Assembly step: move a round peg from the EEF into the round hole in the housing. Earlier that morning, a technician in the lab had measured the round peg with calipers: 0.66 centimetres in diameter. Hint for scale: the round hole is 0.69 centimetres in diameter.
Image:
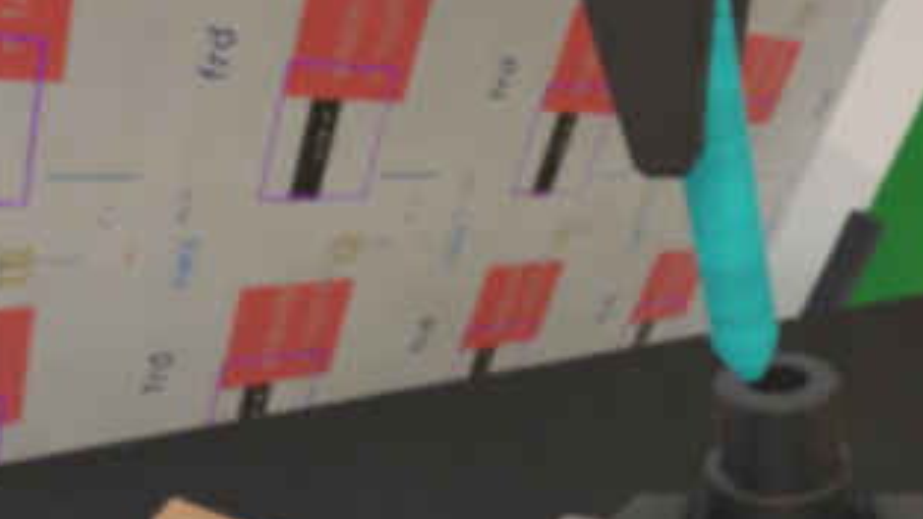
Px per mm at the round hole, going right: 9.6
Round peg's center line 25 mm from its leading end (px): (709, 122)
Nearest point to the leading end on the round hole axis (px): (776, 349)
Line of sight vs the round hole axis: 63°
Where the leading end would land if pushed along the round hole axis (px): (752, 404)
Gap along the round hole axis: 3.4 mm
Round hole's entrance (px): (777, 379)
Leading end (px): (751, 374)
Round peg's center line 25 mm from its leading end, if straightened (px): (740, 118)

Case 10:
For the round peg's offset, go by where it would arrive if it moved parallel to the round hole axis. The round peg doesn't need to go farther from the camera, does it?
Yes, it does.

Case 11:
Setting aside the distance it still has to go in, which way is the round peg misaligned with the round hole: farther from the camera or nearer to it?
Nearer
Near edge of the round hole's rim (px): (777, 394)
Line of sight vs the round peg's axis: 63°

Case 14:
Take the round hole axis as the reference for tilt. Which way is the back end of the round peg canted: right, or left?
It's canted left.
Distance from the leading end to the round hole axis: 6.1 mm
